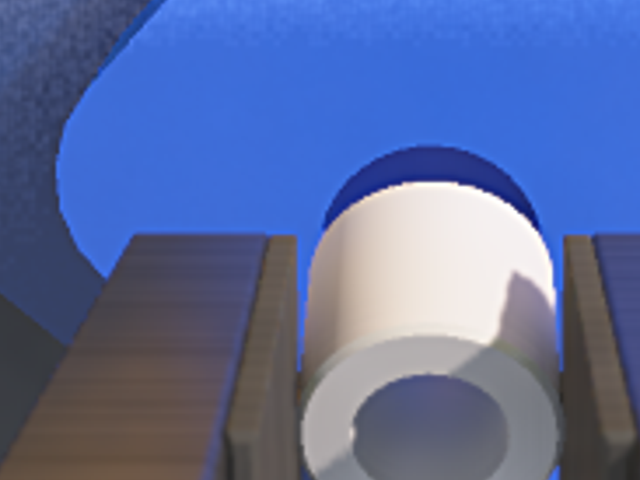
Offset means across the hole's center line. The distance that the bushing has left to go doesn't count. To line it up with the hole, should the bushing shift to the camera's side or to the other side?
the other side
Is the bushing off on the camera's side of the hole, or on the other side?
the camera's side
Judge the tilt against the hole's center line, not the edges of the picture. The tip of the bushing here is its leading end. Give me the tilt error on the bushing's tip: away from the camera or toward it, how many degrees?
Toward the camera, 14°
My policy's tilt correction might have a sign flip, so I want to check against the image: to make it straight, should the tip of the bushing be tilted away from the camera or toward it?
The tip should be tilted away from the camera.
